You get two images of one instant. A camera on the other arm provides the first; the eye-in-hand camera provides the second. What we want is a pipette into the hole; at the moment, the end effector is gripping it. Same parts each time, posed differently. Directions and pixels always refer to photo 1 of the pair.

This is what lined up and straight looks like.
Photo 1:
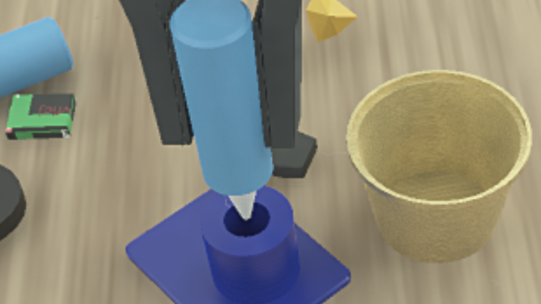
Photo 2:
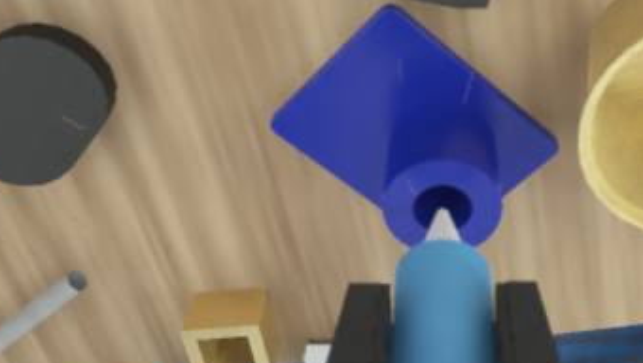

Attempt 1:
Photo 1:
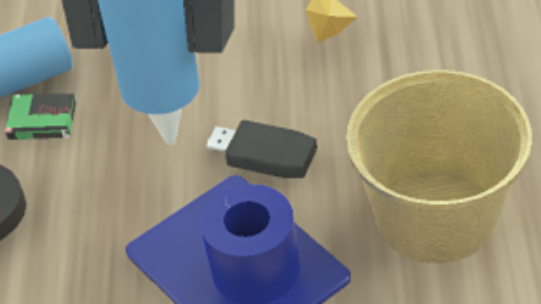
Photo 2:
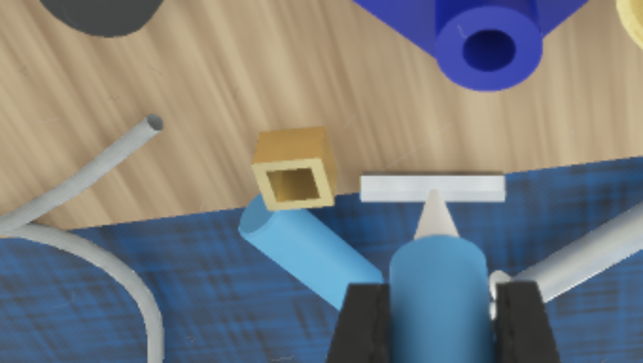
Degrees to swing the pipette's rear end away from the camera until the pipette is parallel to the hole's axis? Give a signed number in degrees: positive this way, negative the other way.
2
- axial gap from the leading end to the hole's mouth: 34.2 mm
